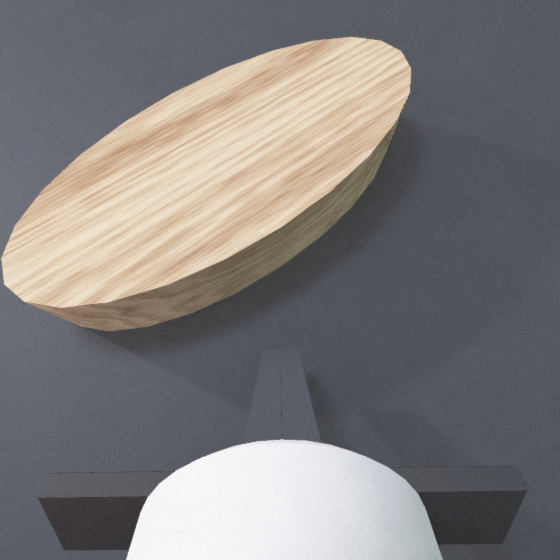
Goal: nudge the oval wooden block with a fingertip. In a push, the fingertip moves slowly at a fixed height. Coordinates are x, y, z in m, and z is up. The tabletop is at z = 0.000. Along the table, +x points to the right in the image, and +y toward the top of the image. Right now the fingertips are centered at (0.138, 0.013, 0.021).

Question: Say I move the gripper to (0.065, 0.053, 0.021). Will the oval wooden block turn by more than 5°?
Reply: Yes.

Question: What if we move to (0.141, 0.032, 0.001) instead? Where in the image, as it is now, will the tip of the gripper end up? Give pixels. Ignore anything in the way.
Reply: (288, 317)

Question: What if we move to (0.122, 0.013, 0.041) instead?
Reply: (229, 346)

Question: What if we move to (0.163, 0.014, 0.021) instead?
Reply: (347, 352)
